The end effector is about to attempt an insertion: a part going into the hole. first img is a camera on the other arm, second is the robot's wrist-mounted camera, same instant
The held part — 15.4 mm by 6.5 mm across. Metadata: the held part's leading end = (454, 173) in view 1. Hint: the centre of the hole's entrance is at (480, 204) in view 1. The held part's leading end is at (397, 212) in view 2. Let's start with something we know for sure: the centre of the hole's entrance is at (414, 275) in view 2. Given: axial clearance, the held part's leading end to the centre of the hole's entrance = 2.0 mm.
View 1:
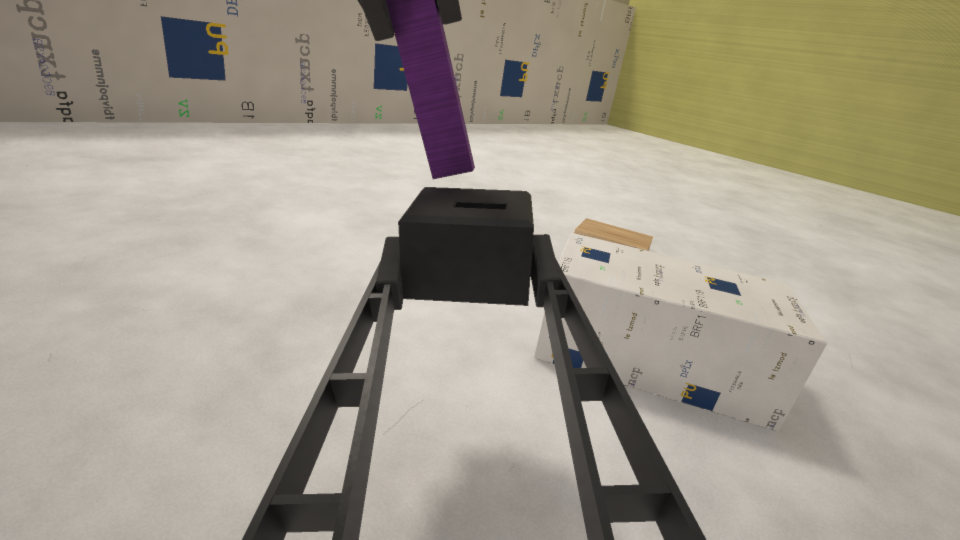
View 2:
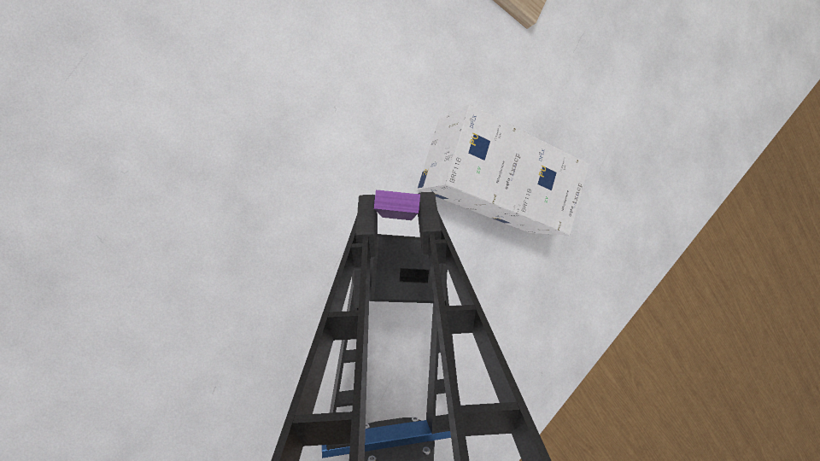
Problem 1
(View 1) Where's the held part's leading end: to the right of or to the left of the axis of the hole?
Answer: left

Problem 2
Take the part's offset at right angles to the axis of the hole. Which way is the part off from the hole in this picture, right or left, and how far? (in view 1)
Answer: Left, 9.1 mm

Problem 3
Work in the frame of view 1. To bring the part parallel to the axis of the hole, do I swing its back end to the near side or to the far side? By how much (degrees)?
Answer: 1.3° to the near side

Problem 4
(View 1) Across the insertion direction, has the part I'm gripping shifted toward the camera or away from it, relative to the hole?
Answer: It has shifted away from the camera.

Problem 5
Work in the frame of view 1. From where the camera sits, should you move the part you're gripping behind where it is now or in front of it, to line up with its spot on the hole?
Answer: In front

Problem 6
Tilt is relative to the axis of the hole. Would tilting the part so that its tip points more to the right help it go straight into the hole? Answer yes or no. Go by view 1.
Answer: no

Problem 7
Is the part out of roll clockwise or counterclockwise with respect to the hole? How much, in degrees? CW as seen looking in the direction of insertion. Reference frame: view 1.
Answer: 1.4° clockwise

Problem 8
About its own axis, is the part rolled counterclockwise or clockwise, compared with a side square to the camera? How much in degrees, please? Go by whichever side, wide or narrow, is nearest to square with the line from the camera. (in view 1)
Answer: 11.5° clockwise

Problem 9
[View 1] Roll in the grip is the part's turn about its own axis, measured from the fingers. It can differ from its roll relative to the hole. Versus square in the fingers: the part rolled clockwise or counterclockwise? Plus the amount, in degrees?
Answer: 8.4° clockwise

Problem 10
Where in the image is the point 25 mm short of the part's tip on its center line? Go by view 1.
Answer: (437, 104)

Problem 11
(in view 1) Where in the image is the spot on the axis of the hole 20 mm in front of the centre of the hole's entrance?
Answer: (482, 138)

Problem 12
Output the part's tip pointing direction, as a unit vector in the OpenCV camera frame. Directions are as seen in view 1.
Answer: [0.22, 0.90, 0.39]

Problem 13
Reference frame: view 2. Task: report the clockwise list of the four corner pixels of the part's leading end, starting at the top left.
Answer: (383, 205), (412, 208), (411, 220), (382, 217)

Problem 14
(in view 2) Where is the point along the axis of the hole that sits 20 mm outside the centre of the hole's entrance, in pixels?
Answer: (426, 280)

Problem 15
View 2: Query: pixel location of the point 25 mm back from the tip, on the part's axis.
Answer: (397, 209)

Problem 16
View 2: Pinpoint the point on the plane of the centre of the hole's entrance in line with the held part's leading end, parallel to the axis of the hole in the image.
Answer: (396, 213)

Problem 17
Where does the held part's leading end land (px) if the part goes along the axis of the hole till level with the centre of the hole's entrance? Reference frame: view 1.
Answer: (454, 178)

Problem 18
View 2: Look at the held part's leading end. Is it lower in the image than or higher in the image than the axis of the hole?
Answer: higher

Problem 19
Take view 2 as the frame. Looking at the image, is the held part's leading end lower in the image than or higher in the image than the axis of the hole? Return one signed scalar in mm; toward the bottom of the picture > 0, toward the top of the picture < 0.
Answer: -33.2
